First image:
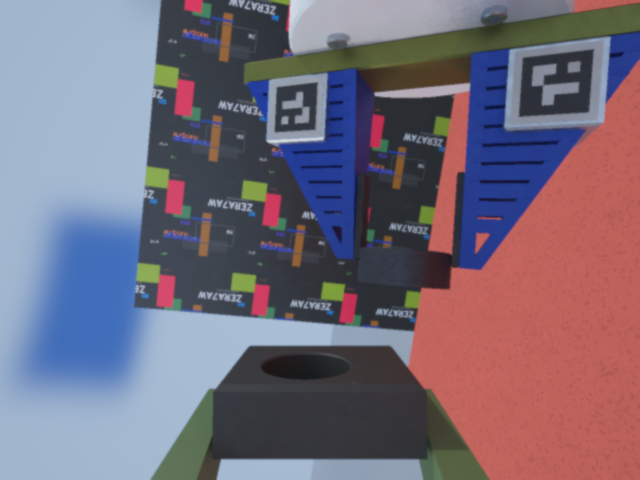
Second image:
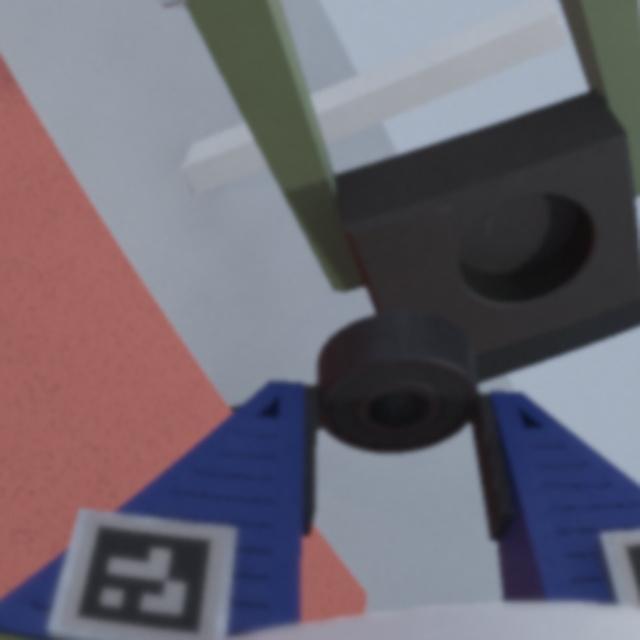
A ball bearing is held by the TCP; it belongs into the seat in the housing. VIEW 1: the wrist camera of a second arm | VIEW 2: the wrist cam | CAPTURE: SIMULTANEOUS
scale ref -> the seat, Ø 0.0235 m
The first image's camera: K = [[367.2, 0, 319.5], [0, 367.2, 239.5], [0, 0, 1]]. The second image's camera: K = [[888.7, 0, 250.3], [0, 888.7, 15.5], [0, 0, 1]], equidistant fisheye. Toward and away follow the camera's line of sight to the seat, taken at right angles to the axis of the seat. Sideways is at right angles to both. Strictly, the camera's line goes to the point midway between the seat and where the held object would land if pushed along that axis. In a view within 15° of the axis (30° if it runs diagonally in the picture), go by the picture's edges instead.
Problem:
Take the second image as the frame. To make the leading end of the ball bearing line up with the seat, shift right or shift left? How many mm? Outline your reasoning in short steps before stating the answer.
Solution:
Leading end at (395, 364), seat at (527, 252)
Gap along the axis ≈ 21.7 mm
Pushed straight in, it lands at (376, 268)
Its miss has a component of 149.0 px left
Scale that way ≈ 6.11 px/mm
Offset = 149.0 / 6.11 = 24.4 mm
Answer: Right, 24.4 mm
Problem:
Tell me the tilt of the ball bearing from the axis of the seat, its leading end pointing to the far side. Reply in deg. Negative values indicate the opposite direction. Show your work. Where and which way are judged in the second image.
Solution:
Leading end at (395, 364)
10 mm back along its center line: (399, 418)
If it were straight, that would be at (404, 415)
The difference has a component of 1.4 px to the far side
At about 4.56 px/mm, that's 1.4 / 4.56 = 0.3 mm
Its rear end leans asin(0.3 / 10) = 2° that way, so its leading end points to the near side
Answer: -2
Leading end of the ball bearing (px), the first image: (402, 284)
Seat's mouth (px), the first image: (306, 364)
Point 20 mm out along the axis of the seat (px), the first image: (306, 289)
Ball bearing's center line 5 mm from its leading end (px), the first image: (403, 264)
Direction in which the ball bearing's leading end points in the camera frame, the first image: [-0.08, 0.99, -0.07]
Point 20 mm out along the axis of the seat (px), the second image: (561, 335)
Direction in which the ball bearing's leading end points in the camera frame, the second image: [0.06, -0.46, 0.89]
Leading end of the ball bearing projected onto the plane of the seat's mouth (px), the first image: (403, 372)
